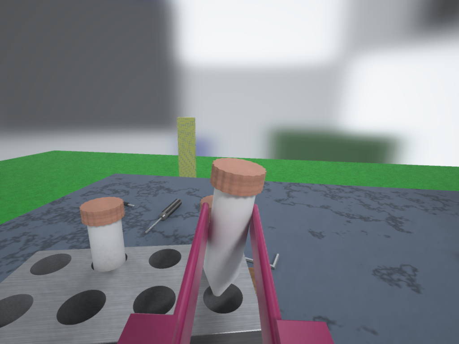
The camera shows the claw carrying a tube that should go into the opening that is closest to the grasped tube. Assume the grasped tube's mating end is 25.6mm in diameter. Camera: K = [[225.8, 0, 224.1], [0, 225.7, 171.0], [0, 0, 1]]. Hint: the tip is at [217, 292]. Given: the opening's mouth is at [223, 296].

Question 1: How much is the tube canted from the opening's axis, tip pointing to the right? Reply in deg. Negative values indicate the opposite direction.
-7
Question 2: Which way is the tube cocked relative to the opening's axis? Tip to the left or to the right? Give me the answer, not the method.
left
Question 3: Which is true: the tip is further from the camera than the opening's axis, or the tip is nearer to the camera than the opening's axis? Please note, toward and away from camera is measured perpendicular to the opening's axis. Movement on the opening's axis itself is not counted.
further
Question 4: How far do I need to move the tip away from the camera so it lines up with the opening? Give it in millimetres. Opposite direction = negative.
-1
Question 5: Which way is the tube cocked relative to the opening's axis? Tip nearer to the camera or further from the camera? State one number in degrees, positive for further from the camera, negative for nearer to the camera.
+4
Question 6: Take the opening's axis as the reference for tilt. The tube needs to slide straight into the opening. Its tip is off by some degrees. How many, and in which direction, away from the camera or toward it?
4 degrees, away from the camera.
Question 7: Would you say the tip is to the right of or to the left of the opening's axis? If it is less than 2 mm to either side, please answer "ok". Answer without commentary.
left
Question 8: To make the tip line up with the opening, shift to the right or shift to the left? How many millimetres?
4 mm right
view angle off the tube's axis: 43°
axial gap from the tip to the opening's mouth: 2 mm
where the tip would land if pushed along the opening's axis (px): [217, 294]
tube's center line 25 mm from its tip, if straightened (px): [217, 263]
